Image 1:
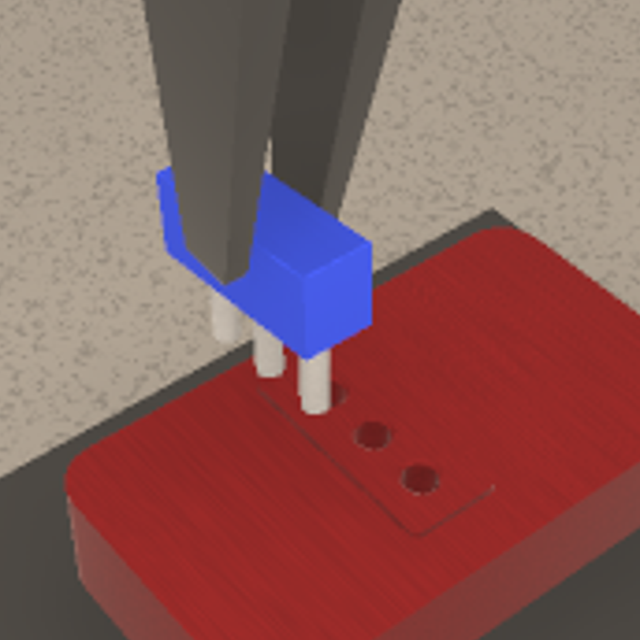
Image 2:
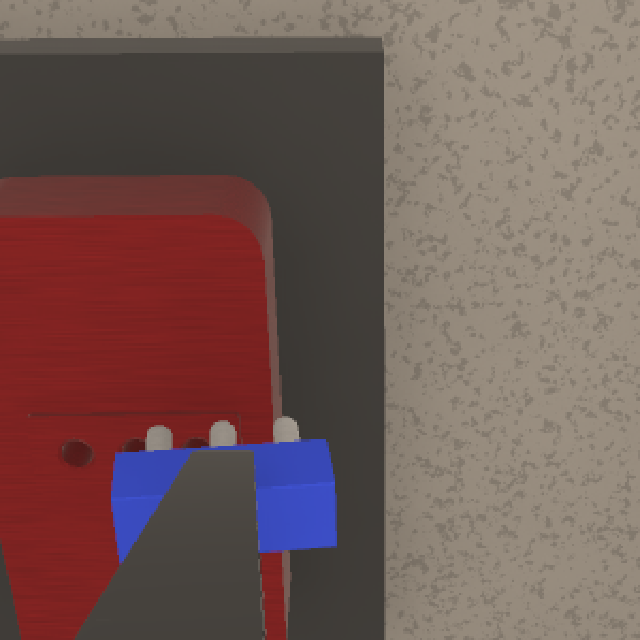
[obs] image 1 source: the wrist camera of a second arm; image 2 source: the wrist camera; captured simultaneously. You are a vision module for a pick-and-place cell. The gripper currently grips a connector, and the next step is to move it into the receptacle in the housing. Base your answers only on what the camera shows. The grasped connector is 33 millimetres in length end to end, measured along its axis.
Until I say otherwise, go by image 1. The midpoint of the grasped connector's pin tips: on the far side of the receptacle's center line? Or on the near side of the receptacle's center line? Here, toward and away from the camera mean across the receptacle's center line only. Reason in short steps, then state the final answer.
Image 1: leading end at (270, 368), receptacle at (372, 432)
Image 2: leading end at (222, 431), receptacle at (136, 454)
Let g be the gap along the axis, d the offset away from image 1's camera, and s the offset to the right in image 1
s ≈ -18.0 mm
In image 1 it looks 8.9 mm out along the axis: 0.66 g + 0.75 d + 0.04 s = 8.9
In image 2 it looks 14.2 mm across the axis (right is positive): 0.93 d - 0.37 s = 14.2
Solving: g = 5.4 mm, d = 8.1 mm
=> Far side
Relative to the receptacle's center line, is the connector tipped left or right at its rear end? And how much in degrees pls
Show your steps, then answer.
Leading end at (270, 368)
30 mm back along its center line: (260, 222)
If it were straight, that would be at (274, 232)
The difference has a component of 14.8 px left
At about 6.53 px/mm, that's 14.8 / 6.53 = 2.3 mm
Its rear end leans asin(2.3 / 30) = 4° that way, so its leading end points right
=> Left, 4°
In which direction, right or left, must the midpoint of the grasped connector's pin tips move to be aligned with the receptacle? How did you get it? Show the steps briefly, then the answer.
Leading end at (270, 368), receptacle at (372, 432)
Gap along the axis ≈ 5.5 mm
Pushed straight in, it lands at (269, 390)
Its miss has a component of 106.1 px left
Scale that way ≈ 5.88 px/mm
Offset = 106.1 / 5.88 = 18.0 mm
=> Right
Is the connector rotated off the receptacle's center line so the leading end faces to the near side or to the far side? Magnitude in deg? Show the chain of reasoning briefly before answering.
If it were straight, the connector would be seen about 44° from end-on
It's seen about 49° from end-on
Its rear end leans 49 - 44 = 5° to the far side, so its leading end points to the near side
=> Near side, 5°
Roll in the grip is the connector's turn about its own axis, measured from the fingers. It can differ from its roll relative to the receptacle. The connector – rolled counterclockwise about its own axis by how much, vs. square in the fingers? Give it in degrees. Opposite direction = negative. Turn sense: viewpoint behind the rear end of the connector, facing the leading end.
0
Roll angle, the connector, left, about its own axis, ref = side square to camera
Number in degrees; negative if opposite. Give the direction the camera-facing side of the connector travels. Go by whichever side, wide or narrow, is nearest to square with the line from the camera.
-36
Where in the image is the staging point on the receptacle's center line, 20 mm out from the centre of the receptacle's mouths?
(383, 348)
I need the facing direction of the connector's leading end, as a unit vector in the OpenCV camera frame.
[0.08, 0.67, 0.74]
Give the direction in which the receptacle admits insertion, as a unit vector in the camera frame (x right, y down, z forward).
[0.02, 0.60, 0.80]
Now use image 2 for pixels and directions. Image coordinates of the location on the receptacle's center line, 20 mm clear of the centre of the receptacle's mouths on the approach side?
(120, 508)
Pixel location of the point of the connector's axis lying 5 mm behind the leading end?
(223, 444)
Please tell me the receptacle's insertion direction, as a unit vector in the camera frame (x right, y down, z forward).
[-0.03, -0.53, 0.85]
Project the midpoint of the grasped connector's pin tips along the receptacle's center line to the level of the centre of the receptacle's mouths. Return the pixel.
(225, 418)
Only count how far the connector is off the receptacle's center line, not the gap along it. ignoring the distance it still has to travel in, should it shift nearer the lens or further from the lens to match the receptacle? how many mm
further from the lens, 12.9 mm
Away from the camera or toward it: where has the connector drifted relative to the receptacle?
Toward it
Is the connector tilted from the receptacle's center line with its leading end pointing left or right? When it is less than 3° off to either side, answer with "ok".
Left
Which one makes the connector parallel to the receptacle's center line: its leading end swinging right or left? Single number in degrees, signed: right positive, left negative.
6
